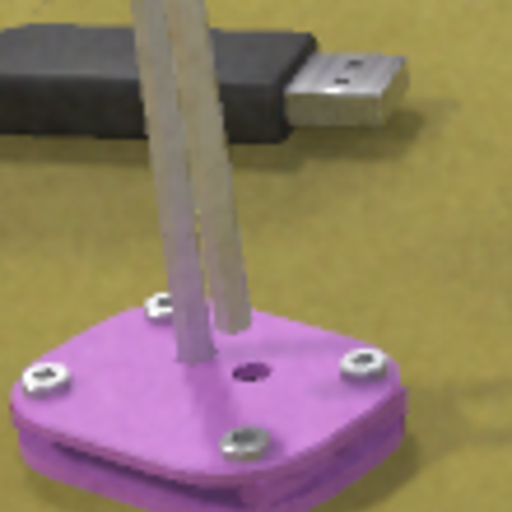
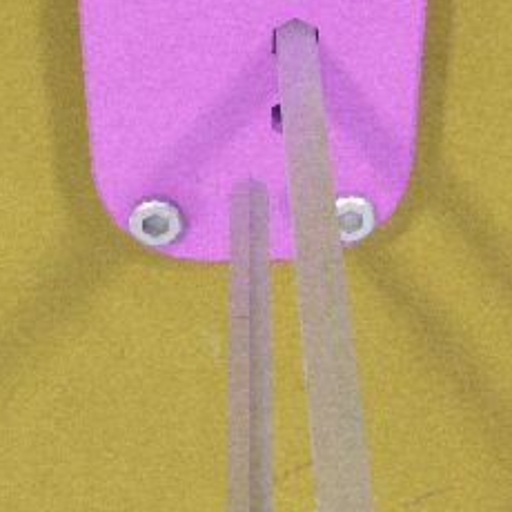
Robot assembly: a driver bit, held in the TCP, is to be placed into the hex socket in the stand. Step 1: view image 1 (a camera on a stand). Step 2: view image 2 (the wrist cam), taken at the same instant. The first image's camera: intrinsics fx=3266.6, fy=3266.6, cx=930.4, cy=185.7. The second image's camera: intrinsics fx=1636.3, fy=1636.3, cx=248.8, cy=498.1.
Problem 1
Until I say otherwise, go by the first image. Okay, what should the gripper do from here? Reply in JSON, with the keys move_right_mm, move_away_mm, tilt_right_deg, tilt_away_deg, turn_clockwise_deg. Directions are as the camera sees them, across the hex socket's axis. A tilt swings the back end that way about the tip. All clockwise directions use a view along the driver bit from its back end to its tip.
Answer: {"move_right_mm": 1.2, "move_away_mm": 4.6, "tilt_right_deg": 1, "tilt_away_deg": 2, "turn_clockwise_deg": 0}
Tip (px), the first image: (234, 327)
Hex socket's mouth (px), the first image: (252, 372)
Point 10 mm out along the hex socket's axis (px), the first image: (241, 282)
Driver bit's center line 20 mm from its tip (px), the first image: (206, 143)
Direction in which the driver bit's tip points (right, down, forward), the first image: [0.03, 0.89, 0.46]
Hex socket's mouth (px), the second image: (293, 118)
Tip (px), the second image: (249, 192)
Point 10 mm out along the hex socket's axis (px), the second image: (299, 184)
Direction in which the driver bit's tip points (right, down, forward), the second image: [0.00, -0.72, 0.70]
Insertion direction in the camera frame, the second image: [-0.04, -0.71, 0.70]
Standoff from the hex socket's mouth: 7.6 mm
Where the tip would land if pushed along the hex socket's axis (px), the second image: (246, 142)
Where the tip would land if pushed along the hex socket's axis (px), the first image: (243, 395)

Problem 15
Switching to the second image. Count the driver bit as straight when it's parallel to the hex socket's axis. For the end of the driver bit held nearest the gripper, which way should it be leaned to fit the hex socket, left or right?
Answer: right

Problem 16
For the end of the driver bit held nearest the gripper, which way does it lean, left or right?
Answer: left

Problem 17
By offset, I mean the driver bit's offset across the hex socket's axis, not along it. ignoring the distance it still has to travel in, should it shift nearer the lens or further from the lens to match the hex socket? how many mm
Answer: nearer the lens, 2.1 mm

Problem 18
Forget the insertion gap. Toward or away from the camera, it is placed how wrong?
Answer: Too far away from the camera
